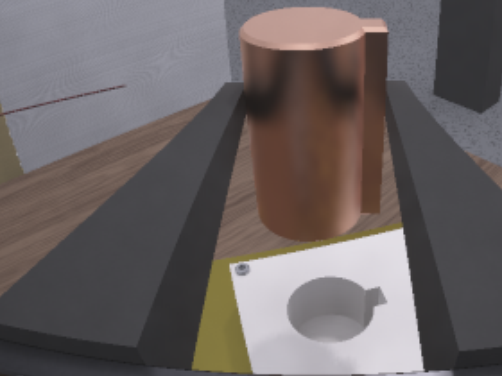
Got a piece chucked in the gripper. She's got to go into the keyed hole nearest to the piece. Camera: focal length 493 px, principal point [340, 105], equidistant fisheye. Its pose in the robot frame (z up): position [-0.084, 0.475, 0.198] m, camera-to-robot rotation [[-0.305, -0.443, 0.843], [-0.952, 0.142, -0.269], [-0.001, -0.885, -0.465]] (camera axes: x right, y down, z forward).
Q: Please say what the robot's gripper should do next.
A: Turn the piece 17 degrees counterclockwise, as seen from its top. Move the piece 6 mm right and 1 mm to the far side. Then slide it straight in.

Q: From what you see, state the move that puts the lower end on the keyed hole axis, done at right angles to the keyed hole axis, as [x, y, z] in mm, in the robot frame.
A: [-0.8, -6.2, 0.0]

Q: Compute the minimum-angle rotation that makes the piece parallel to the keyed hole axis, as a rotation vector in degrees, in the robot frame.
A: [0, 0, 0]

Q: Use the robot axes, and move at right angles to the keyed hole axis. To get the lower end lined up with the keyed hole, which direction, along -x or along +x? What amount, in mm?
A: 1 mm -x

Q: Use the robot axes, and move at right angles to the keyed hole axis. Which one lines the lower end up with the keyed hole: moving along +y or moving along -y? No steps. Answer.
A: -y

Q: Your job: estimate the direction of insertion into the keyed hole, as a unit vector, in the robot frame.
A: [0.00, 0.00, -1.00]
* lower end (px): [309, 208]
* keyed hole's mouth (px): [330, 308]
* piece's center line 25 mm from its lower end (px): [307, 147]
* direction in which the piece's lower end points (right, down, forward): [0.00, 0.89, 0.47]
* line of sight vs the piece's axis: 50 degrees
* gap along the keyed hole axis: 56 mm
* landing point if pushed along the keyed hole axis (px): [315, 310]
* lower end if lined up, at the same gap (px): [328, 206]
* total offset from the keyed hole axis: 6 mm
